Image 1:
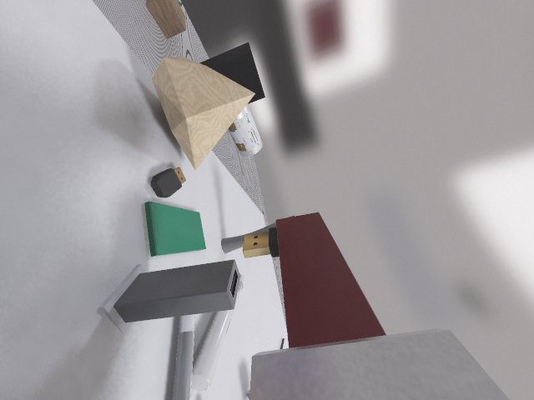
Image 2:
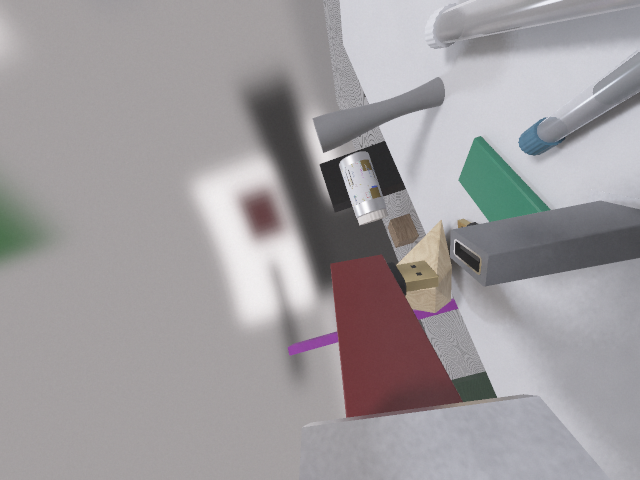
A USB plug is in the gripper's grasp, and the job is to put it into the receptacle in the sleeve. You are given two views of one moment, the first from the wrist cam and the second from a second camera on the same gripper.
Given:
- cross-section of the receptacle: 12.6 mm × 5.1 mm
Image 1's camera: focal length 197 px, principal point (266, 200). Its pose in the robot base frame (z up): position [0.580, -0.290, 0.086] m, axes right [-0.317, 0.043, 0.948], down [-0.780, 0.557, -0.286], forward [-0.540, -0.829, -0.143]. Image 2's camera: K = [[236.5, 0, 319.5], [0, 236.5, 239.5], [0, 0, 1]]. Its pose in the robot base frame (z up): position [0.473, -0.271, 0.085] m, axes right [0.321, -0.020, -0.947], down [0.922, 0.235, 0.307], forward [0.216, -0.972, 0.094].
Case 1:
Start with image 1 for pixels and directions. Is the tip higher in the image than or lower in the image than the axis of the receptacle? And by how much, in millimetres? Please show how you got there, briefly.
Tip at (244, 246), receptacle at (234, 282)
Gap along the axis ≈ 6.3 mm
Pushed straight in, it lands at (231, 248)
Its miss has a component of 34.4 px up in the image
Scale that way ≈ 2.29 px/mm
Offset = 34.4 / 2.29 = 15.0 mm
So: 15.0 mm higher

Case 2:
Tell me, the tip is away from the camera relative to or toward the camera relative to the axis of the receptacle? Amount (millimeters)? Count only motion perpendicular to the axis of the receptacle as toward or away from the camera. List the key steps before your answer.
Image 1: tip at (244, 246), receptacle at (234, 282)
Image 2: tip at (431, 272), receptacle at (466, 255)
Let g be the gap along the axis, d the offset away from image 1's camera, and s the offset downward in image 1
s ≈ -15.0 mm
In image 1 it looks 5.8 mm out along the axis: 0.95 g + 0.3 d + 0.02 s = 5.8
In image 2 it looks 3.7 mm across the axis (down is positive): -0.96 d - 0.27 s = 3.7
Solving: g = 6.3 mm, d = 0.4 mm
So: 0.4 mm away

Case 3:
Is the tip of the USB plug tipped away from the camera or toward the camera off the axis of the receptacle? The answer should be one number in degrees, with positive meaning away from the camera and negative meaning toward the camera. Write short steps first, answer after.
If it were straight, the USB plug would be seen about 76° from end-on
It's seen about 78° from end-on
Its back end leans 78 - 76 = 2° away from the camera, so its tip points toward the camera
So: -2
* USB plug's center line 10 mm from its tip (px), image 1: (265, 242)
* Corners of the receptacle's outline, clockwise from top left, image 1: (235, 268), (237, 276), (233, 298), (230, 290)
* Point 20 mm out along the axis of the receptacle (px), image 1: (278, 276)
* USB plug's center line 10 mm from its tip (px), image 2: (404, 277)
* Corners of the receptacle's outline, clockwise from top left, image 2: (455, 240), (480, 258), (478, 273), (454, 253)
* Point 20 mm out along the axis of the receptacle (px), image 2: (403, 267)
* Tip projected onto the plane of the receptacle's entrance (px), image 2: (448, 269)

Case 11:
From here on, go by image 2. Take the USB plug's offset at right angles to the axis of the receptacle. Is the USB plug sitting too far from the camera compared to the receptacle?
Yes
